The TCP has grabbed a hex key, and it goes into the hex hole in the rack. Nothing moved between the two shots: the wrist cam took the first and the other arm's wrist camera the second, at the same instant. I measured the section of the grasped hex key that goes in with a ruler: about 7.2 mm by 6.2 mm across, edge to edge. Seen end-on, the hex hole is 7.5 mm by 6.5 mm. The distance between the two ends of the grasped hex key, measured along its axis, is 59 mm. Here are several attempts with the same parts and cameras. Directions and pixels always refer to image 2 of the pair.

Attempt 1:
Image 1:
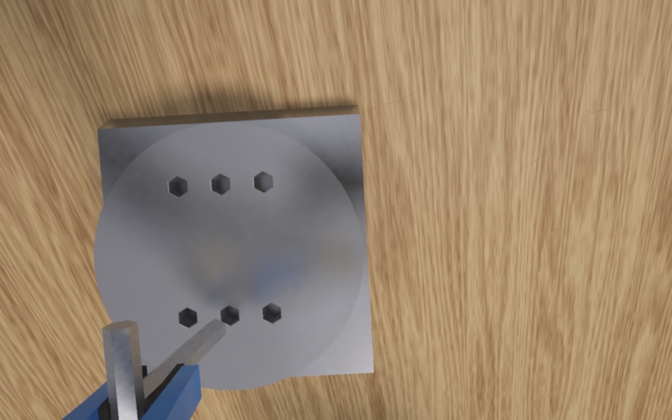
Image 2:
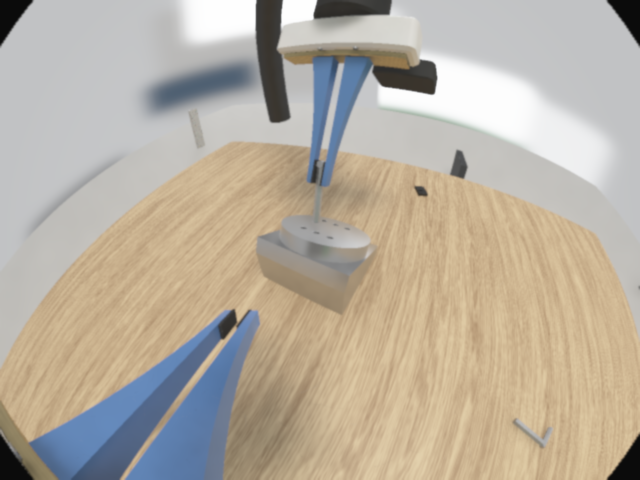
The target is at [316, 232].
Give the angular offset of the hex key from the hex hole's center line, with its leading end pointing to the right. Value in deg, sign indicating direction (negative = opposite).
6

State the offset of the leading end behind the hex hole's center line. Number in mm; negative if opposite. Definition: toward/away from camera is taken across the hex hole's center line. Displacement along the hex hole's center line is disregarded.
-0.3

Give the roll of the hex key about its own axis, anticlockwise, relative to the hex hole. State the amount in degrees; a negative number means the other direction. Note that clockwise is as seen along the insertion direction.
0
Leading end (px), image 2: [316, 222]
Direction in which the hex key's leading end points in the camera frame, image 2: [-0.09, 0.94, 0.32]
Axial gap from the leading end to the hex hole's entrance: 10.3 mm

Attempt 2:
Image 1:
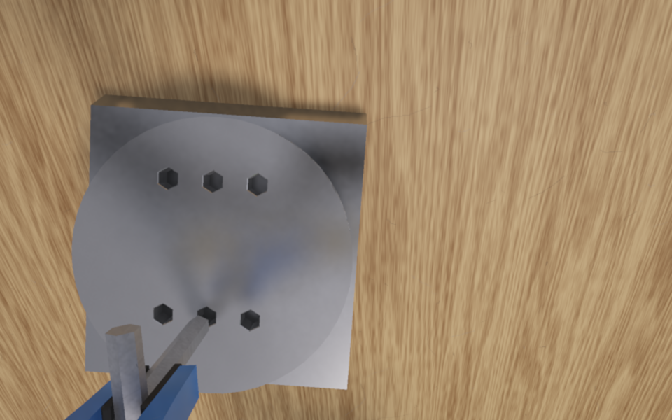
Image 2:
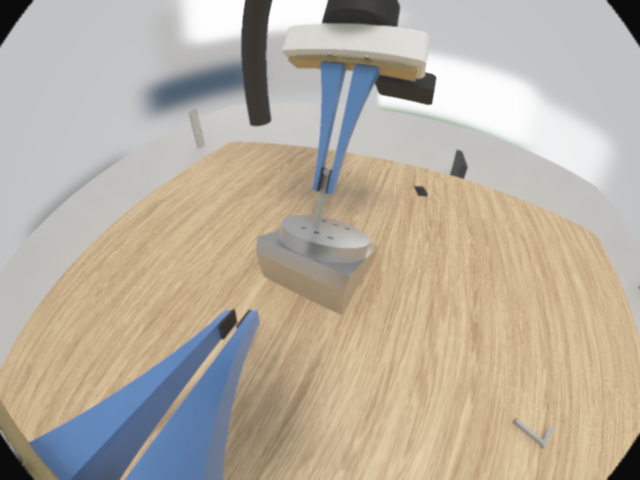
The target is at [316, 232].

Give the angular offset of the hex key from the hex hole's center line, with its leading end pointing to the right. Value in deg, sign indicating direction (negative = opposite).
0

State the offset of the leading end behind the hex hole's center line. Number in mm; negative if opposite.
-0.7

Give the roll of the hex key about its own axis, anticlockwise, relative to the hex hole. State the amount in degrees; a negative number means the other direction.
7
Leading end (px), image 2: [315, 228]
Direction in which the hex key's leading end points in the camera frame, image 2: [-0.21, 0.91, 0.37]
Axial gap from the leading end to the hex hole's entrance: 4.4 mm

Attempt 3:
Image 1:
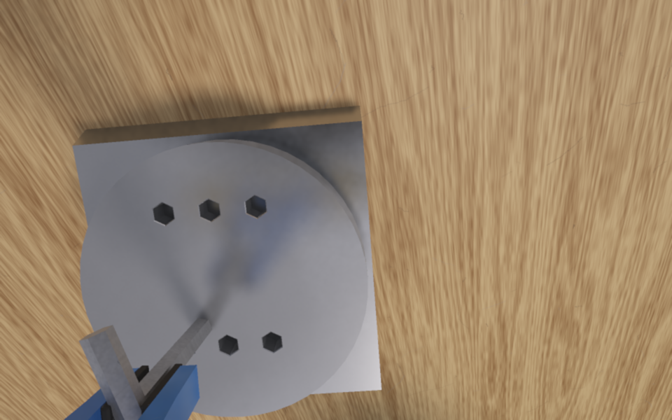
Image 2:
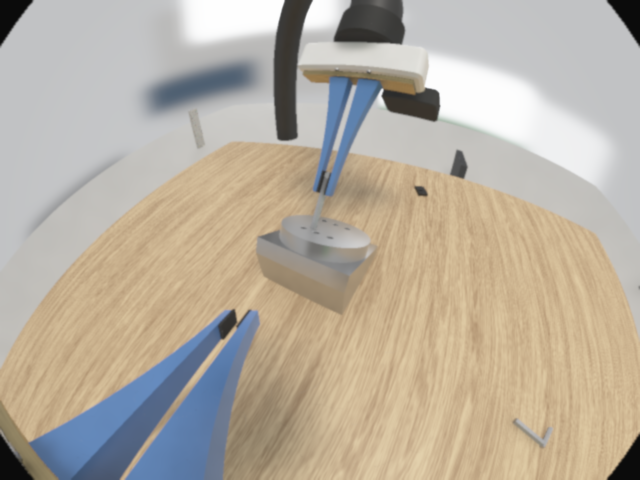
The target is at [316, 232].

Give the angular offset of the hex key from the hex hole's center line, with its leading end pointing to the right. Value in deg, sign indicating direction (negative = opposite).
-4

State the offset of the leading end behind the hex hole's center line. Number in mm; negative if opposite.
10.0

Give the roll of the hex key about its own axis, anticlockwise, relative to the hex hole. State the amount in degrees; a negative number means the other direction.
17
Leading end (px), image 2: [313, 228]
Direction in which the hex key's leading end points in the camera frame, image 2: [-0.27, 0.93, 0.26]
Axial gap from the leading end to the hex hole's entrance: 0.5 mm

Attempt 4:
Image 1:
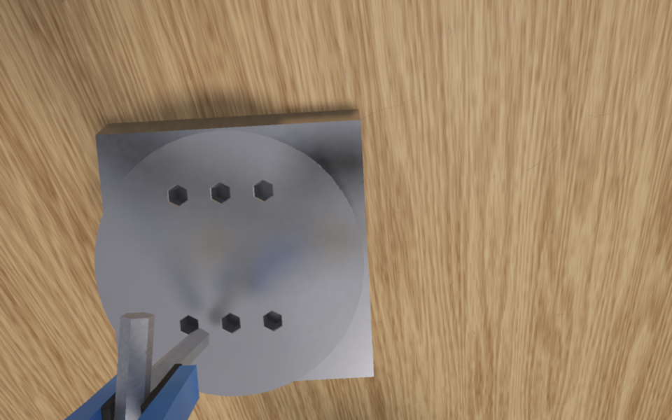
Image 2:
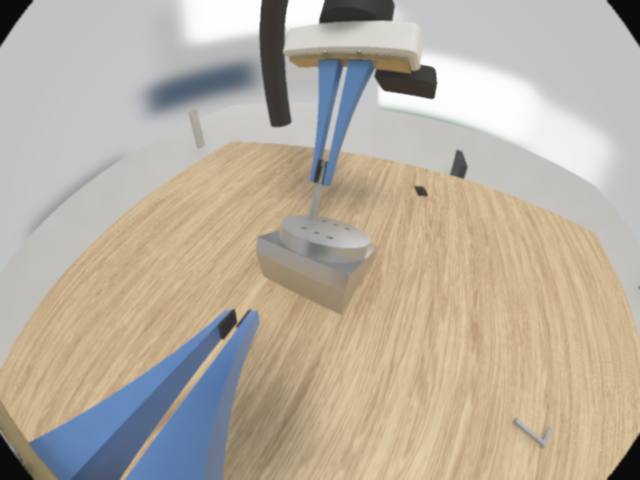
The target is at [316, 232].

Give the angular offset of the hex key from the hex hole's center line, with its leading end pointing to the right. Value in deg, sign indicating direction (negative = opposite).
-4

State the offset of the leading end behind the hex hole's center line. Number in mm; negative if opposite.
2.6

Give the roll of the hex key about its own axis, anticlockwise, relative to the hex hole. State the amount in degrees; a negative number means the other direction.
-6
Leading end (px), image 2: [310, 219]
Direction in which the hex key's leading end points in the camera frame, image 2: [-0.26, 0.93, 0.26]
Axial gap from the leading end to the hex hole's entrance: 10.8 mm

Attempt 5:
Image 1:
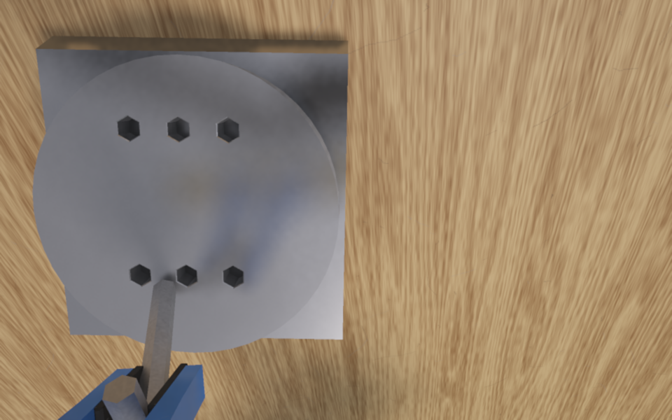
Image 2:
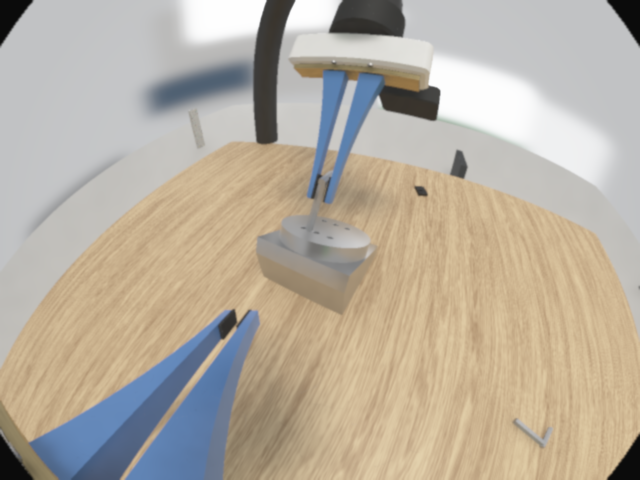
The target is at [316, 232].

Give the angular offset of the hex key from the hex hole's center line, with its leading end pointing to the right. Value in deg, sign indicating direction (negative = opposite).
-4

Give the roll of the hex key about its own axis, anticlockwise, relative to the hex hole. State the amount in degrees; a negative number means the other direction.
8
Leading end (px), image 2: [309, 229]
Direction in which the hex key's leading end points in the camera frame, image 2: [-0.25, 0.71, 0.66]
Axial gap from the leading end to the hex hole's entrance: 1.2 mm
